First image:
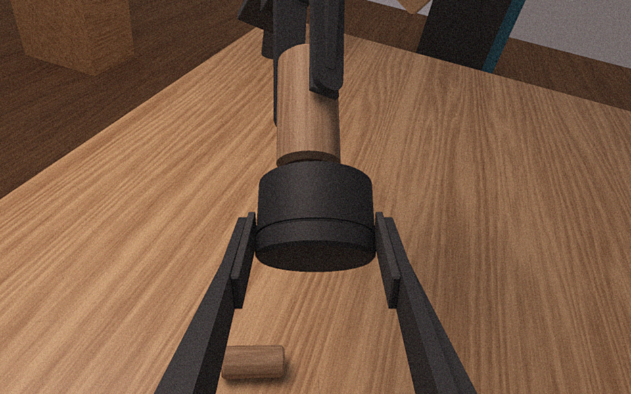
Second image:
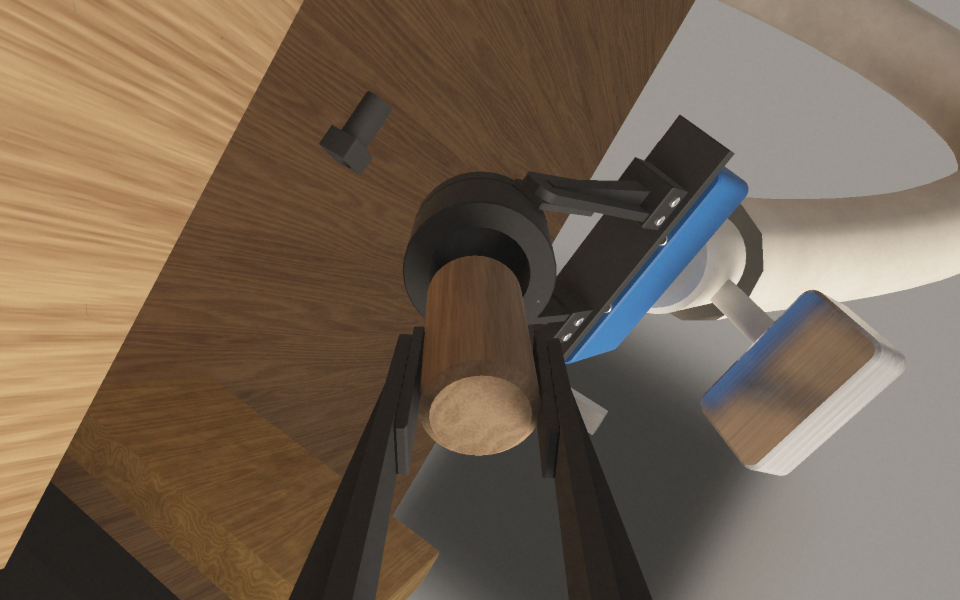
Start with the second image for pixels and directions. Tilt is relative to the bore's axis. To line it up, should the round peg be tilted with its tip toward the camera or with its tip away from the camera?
Tilt it 2.5° with its tip away from the camera.
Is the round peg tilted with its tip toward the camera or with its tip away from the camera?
It's tilted 2.5° with its tip toward the camera.
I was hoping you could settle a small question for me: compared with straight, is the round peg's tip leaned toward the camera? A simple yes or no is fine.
Yes
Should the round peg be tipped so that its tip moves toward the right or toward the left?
Its tip should move toward the right.
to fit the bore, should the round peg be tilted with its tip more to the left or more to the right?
right
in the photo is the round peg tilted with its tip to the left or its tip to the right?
left
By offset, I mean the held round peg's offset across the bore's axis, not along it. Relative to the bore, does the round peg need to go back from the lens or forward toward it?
Forward toward the lens, 2 mm.
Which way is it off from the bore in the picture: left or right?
Left
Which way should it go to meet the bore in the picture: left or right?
Right
